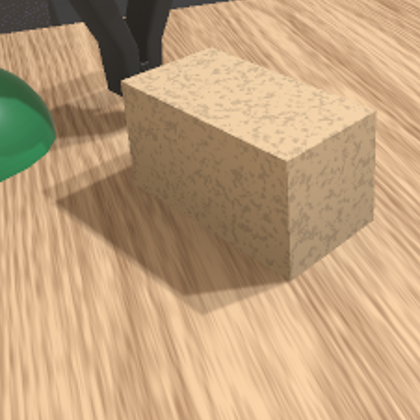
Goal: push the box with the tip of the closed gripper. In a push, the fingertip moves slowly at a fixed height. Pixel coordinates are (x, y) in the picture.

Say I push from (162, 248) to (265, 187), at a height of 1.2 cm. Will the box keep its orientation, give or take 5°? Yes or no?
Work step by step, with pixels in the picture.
In the picture, it goes mostly right.
The center of mass is at (246, 150). Projected to the push's height, it's at (247, 172).
The push's line passes below the center of mass.
Pushing right, below the center of mass, turns it counterclockwise.
Answer: No
